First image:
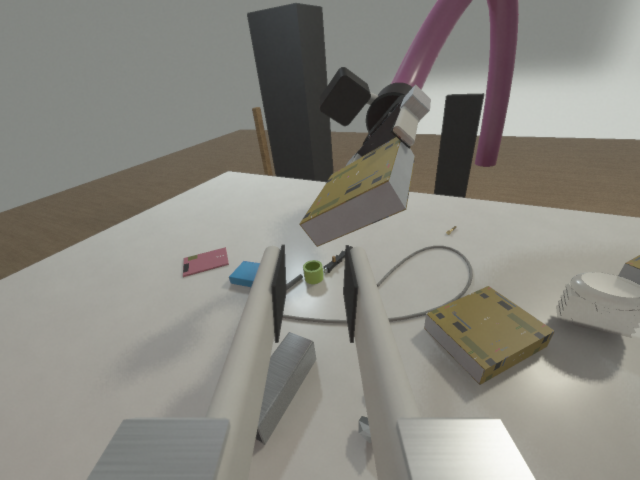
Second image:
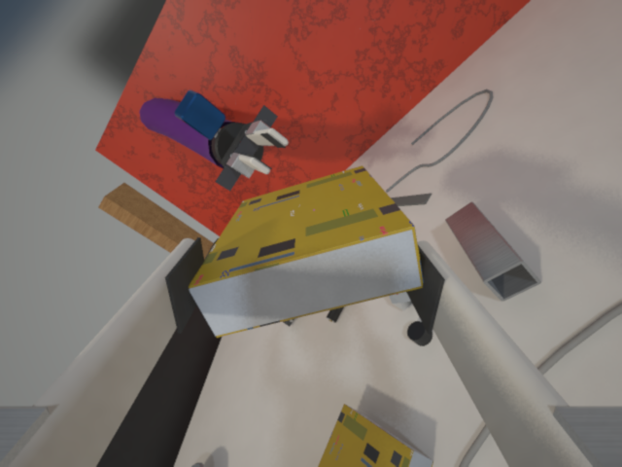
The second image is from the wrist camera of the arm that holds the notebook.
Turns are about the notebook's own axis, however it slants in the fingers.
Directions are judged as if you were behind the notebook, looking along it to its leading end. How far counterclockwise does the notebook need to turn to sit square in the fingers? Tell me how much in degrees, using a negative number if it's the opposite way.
-17

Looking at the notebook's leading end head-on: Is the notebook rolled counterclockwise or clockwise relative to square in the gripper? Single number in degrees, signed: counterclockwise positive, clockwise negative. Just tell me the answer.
-17

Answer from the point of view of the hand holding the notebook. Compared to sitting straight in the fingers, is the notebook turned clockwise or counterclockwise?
counterclockwise

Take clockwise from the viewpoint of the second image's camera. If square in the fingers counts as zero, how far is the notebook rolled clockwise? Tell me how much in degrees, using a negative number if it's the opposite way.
-17
